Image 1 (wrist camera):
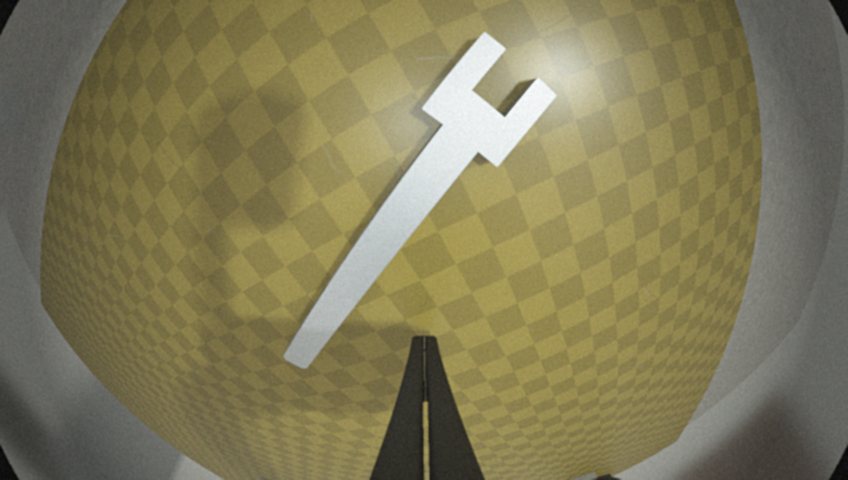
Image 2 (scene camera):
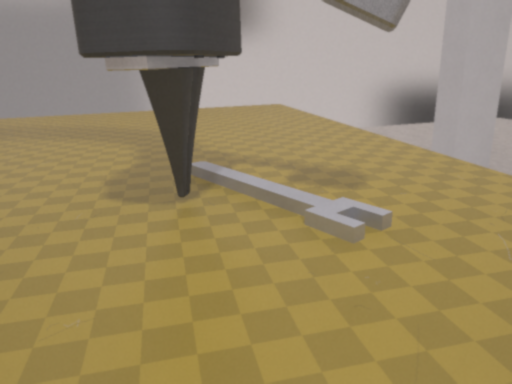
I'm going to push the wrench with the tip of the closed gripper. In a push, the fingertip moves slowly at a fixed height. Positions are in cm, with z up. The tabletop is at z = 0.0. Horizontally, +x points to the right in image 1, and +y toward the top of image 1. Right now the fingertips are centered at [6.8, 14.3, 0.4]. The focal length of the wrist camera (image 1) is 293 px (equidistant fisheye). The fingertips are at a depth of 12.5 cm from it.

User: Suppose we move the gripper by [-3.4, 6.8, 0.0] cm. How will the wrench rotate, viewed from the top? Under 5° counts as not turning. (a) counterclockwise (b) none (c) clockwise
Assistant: c
